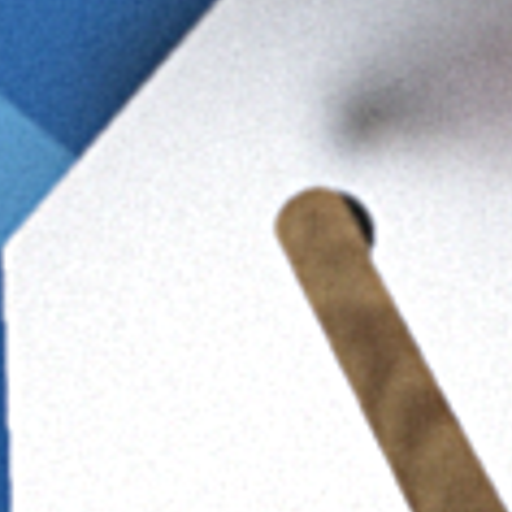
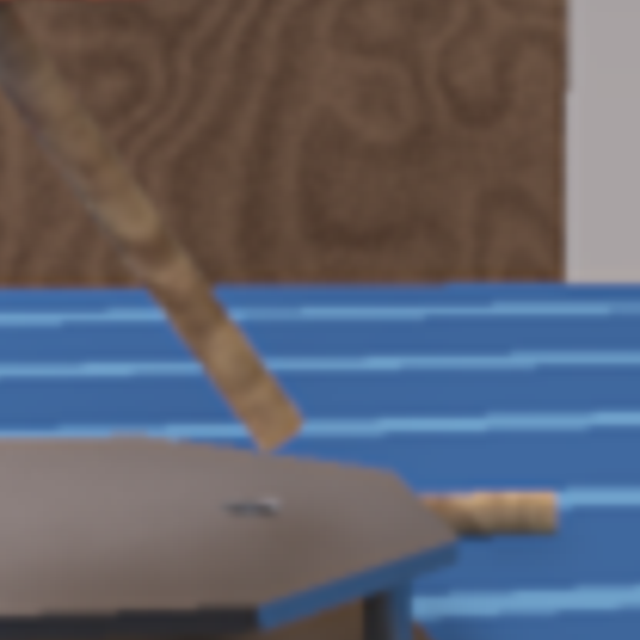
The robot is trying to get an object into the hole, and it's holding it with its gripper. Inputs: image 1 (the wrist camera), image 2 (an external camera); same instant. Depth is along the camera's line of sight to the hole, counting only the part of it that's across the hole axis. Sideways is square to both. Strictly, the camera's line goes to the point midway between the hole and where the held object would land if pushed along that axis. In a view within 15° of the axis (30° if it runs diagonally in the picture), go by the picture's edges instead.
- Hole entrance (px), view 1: [332, 235]
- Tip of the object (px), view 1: [307, 218]
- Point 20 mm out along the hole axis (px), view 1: [282, 342]
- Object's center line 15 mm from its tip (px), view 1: [384, 366]
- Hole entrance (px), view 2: [252, 507]
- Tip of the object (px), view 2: [282, 434]
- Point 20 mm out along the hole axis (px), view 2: [247, 300]
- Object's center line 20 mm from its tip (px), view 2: [160, 263]
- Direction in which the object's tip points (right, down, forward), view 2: [0.49, 0.71, 0.49]
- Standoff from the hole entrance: 0.0075 m
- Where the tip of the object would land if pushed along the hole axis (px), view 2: [283, 511]
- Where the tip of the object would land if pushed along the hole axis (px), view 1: [325, 185]

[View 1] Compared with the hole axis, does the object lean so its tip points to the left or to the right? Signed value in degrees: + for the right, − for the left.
-33.8

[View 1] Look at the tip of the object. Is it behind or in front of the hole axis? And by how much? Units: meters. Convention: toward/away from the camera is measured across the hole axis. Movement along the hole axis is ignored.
0.0029 m in front

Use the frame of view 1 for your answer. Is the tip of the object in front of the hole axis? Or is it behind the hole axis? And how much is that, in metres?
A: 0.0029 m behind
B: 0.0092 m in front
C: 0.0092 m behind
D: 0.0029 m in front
D

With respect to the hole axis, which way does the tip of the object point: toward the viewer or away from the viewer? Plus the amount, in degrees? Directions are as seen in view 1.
7.2° toward

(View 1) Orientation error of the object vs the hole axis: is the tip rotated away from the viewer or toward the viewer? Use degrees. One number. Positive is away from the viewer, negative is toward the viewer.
-7.2

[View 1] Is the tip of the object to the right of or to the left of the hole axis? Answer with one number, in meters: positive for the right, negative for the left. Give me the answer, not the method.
-0.0021

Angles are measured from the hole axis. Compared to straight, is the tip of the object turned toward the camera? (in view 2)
No

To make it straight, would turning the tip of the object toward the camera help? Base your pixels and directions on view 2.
Yes
